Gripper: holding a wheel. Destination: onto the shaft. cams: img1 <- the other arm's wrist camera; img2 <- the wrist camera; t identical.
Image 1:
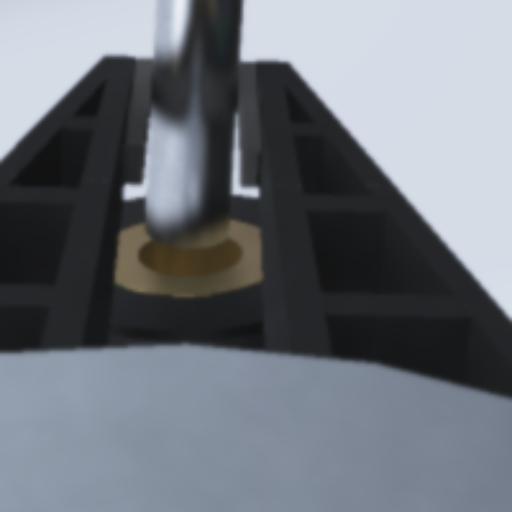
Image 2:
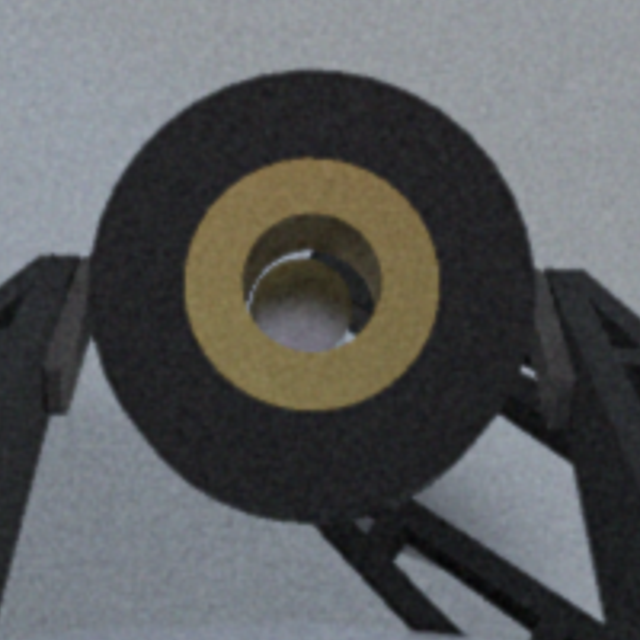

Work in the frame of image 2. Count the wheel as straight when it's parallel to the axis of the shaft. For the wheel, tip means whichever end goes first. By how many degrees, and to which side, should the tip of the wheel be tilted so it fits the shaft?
2° to the left
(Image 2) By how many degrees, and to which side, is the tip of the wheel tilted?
2° to the right
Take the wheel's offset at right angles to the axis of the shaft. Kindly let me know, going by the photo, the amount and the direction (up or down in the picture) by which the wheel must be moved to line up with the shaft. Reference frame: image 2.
Up, 1.2 mm
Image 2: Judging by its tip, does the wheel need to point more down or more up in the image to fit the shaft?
down
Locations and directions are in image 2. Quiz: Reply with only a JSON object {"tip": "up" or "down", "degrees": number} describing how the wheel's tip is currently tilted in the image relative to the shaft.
{"tip": "up", "degrees": 3}
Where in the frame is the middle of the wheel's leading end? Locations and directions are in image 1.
(190, 253)
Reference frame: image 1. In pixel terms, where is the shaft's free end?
(187, 230)
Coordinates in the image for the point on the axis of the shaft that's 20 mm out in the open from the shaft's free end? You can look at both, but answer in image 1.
(178, 388)
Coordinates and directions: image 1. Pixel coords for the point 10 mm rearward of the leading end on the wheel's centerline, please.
(191, 334)
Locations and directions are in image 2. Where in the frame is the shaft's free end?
(301, 307)
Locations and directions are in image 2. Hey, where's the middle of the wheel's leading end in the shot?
(311, 314)
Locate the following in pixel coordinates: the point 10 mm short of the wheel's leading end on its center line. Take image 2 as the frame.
(311, 293)
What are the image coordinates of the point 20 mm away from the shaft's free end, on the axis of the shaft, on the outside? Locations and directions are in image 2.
(309, 250)
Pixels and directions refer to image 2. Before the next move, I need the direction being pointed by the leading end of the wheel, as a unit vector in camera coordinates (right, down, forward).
[-0.01, 0.33, 0.95]
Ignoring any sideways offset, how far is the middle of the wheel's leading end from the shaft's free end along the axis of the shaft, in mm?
2.2 mm
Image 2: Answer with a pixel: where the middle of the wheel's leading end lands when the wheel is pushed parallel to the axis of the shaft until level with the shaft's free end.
(310, 319)
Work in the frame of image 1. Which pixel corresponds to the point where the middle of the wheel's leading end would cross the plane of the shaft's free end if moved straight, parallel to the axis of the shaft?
(191, 235)
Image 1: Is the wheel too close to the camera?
Yes.
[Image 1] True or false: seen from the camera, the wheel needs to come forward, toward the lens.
False
